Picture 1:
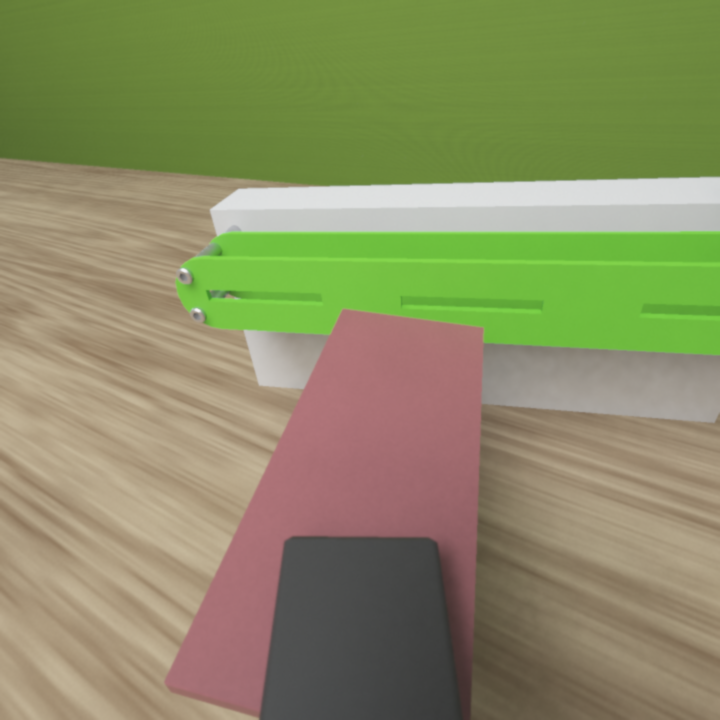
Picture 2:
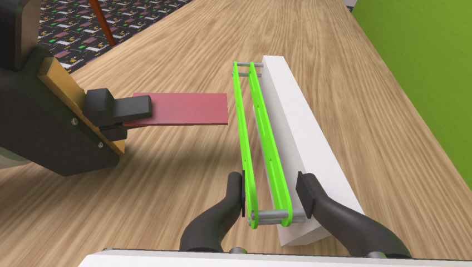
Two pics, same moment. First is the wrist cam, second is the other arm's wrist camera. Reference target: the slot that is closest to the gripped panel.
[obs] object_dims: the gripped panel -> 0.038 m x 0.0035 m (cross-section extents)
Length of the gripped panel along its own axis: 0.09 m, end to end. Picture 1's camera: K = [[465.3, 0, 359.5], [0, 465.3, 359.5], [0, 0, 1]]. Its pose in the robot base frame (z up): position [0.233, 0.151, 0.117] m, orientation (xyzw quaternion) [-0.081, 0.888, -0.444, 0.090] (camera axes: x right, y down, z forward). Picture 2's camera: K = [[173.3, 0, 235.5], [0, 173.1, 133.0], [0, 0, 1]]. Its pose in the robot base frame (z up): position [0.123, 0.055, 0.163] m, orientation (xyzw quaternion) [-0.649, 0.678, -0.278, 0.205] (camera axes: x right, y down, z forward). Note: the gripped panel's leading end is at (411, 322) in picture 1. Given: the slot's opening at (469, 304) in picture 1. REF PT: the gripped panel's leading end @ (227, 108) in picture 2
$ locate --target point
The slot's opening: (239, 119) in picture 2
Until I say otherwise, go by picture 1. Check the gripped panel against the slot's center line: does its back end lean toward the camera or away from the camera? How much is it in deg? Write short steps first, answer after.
Tip at (411, 322)
50 mm back along its center line: (374, 468)
If it were straight, that would be at (373, 464)
The difference has a component of 3.5 px away from the camera
At about 3.48 px/mm, that's 3.5 / 3.48 = 1.0 mm
Its back end leans asin(1.0 / 50) = 1° that way, so its tip points toward the camera
Answer: 1° away
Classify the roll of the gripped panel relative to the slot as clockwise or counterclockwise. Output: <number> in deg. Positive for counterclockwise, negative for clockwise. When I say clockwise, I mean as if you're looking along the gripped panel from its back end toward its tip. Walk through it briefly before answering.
Across its tip, its midline runs from (342, 313) to (482, 332)
Matched to the slot, that would run from (343, 319) to (483, 325)
So it's rolled about 6° clockwise
Answer: -6
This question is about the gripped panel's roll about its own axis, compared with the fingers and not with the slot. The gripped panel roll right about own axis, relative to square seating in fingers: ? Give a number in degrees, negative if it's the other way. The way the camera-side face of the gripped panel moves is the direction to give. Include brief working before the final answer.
Across its tip, its midline runs from (342, 313) to (482, 332)
Square in the fingers, that would run from (342, 313) to (482, 332)
So it's rolled about 0°
Answer: 0
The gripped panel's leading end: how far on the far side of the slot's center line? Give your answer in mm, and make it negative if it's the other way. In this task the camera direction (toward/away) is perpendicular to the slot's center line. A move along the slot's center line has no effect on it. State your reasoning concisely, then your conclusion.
Picture 1: tip at (411, 322), slot at (469, 304)
Picture 2: tip at (227, 108), slot at (239, 119)
Let g be the gap along the axis, d the offset away from picture 1's camera, and s the offset to the right in picture 1
s ≈ -14.8 mm
In picture 1 it looks 5.6 mm out along the axis: 0.5 g + 0.86 d + 0.1 s = 5.6
In picture 2 it looks 12.0 mm out along the axis: 0.99 g + 0.11 d - 0.08 s = 12.0
Solving: g = 10.7 mm, d = 2.0 mm
Answer: +2.0
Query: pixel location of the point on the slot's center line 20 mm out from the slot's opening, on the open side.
(466, 345)
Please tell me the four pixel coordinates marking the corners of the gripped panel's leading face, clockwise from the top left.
(342, 307), (483, 326), (481, 337), (342, 318)
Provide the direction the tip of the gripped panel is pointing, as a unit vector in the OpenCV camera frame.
[0.22, -0.61, 0.76]
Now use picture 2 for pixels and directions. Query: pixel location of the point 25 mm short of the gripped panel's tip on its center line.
(201, 108)
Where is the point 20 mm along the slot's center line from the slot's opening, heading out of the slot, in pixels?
(217, 119)
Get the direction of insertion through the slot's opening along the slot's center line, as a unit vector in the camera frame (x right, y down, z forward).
[0.99, 0.00, 0.11]
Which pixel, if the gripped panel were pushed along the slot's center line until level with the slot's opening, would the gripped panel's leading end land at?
(238, 108)
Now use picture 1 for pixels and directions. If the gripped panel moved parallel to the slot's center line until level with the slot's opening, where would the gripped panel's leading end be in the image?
(416, 302)
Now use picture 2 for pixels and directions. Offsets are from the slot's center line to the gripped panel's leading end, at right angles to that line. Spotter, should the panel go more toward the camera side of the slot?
Yes
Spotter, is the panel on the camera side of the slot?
No
